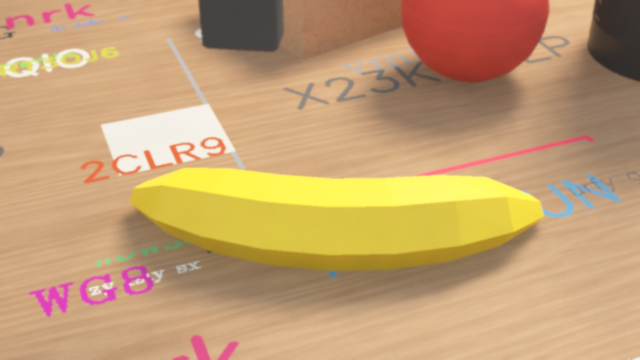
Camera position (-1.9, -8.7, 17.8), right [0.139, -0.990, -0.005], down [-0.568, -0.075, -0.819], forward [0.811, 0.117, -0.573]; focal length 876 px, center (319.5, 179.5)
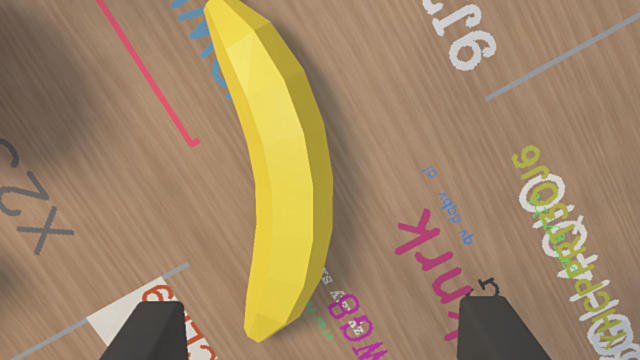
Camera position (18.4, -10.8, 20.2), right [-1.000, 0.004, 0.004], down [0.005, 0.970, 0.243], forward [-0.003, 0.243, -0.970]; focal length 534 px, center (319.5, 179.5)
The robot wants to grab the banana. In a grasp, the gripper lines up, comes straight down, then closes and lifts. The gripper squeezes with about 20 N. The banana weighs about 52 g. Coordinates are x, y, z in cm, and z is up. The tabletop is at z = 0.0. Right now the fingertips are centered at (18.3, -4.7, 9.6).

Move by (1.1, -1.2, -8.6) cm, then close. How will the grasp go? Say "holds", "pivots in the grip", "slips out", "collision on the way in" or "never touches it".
holds

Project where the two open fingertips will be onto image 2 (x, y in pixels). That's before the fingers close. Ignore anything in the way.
(210, 183) and (371, 180)
